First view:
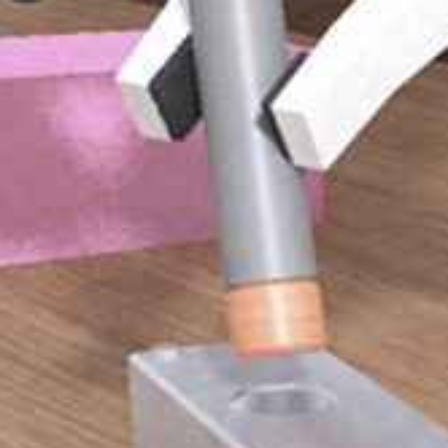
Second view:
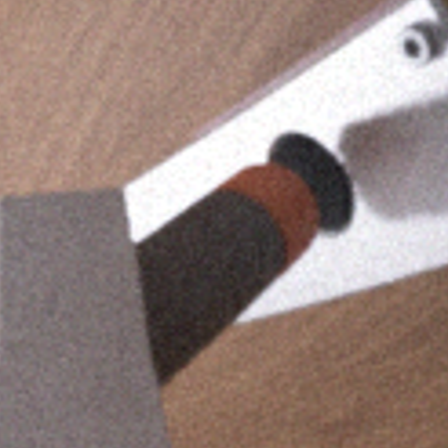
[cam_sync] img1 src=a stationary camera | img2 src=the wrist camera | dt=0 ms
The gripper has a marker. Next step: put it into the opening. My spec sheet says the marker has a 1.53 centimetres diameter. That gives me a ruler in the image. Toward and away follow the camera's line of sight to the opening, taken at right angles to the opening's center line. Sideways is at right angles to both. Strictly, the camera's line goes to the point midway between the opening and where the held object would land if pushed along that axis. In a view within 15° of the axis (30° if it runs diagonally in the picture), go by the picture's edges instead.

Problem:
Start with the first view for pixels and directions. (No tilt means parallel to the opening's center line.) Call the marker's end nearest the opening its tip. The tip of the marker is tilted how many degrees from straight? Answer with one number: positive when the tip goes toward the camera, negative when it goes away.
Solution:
+20°

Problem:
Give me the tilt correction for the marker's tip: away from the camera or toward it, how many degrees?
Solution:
Away from the camera, 20°

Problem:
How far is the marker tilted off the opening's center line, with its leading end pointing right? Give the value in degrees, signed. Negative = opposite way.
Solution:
5

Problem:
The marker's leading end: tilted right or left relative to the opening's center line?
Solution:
Right

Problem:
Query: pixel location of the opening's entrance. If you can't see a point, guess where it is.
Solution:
(281, 398)

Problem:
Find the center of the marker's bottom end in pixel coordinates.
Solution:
(280, 354)

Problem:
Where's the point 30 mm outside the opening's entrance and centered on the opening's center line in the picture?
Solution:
(275, 224)

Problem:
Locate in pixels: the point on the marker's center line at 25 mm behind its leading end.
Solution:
(261, 206)

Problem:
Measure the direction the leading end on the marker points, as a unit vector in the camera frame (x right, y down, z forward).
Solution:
[0.13, 0.99, -0.01]

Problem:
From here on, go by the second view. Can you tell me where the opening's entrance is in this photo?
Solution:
(309, 184)

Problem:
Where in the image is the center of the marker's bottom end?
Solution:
(272, 210)

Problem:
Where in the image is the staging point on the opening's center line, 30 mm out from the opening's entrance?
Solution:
(150, 288)

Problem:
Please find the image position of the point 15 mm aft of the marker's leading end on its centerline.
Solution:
(219, 254)

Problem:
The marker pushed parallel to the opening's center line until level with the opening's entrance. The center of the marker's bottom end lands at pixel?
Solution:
(309, 185)

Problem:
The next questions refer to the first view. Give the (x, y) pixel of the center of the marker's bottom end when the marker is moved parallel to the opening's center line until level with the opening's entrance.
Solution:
(282, 398)

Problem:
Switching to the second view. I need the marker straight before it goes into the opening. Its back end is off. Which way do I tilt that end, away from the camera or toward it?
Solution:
Away from the camera.
